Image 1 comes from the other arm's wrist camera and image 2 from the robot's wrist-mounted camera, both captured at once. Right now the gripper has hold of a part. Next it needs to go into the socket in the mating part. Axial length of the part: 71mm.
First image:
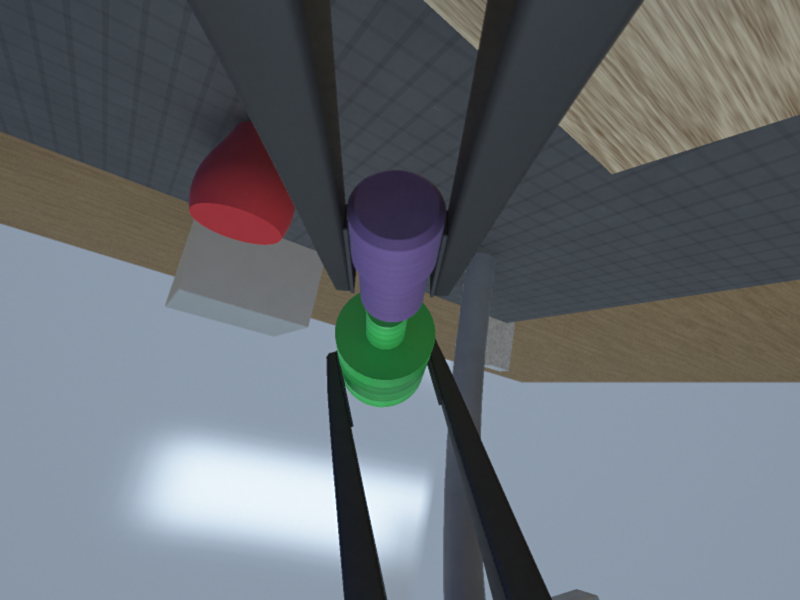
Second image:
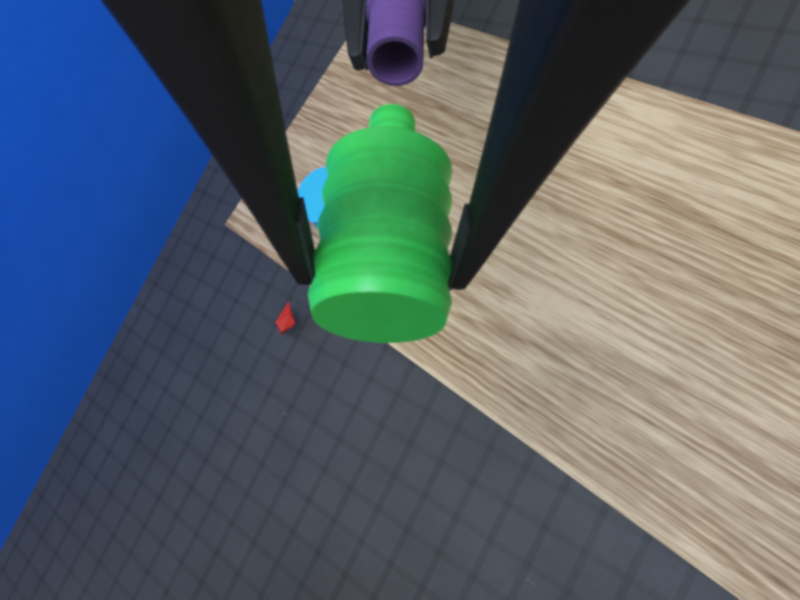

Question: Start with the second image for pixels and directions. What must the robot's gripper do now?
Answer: Move the part 0.005 m toward the camera. Then push it straight in.
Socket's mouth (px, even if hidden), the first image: (392, 293)
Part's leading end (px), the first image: (387, 308)
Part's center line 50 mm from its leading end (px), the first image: (383, 355)
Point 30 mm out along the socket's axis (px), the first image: (390, 330)
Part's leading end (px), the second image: (392, 121)
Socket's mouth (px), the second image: (395, 62)
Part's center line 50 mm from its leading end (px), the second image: (383, 253)
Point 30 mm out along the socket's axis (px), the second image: (392, 130)
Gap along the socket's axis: 0.021 m
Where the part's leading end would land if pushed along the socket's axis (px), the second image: (394, 74)
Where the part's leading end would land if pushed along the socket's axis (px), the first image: (388, 279)
